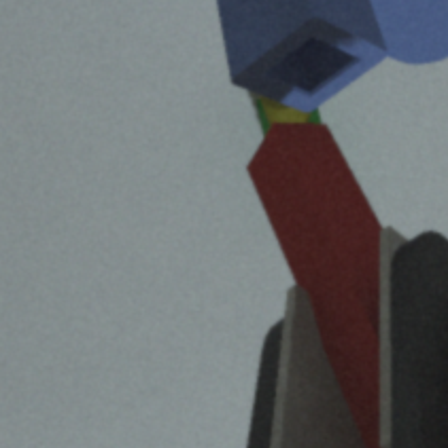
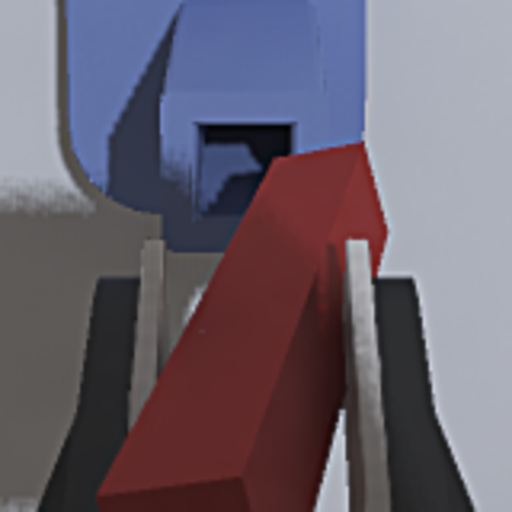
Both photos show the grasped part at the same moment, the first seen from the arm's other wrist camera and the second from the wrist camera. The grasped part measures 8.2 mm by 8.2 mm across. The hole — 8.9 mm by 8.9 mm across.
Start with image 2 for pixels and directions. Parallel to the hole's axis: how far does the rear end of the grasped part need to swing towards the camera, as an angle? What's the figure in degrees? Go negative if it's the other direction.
-3
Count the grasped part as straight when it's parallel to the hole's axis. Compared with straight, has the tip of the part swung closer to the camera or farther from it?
farther
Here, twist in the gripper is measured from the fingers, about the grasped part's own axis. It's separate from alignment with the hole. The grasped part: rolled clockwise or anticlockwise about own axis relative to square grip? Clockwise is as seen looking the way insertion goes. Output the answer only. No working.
Anticlockwise
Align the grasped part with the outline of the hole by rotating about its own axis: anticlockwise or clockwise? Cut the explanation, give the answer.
Clockwise
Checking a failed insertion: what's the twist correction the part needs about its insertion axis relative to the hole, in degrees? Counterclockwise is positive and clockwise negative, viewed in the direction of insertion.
-16°
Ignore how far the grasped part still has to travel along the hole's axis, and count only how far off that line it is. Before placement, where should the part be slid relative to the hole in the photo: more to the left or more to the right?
It should be slid more to the left.
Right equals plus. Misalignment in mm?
7.6 mm
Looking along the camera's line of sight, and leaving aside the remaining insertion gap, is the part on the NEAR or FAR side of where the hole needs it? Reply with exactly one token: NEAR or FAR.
NEAR
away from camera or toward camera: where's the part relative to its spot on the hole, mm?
toward camera, 0.7 mm
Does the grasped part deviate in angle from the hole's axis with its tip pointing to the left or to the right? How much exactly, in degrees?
Right, 12°
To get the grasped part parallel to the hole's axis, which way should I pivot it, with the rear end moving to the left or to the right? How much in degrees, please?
Right, 12°
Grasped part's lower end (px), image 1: (286, 145)
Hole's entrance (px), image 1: (311, 67)
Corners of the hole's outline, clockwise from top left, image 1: (263, 76), (312, 38), (357, 59), (310, 94)
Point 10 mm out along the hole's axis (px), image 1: (328, 133)
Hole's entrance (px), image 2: (244, 172)
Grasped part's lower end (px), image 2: (331, 195)
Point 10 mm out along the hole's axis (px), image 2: (243, 223)
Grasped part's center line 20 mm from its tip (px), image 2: (287, 306)
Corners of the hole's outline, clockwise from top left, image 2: (196, 126), (292, 126), (292, 218), (197, 218)
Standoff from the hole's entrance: 7.0 mm
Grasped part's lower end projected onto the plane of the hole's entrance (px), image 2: (326, 161)
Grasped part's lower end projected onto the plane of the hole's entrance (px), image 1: (276, 100)
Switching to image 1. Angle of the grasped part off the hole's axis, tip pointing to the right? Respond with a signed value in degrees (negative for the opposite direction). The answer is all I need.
-11
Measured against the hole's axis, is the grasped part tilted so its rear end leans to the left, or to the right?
Right
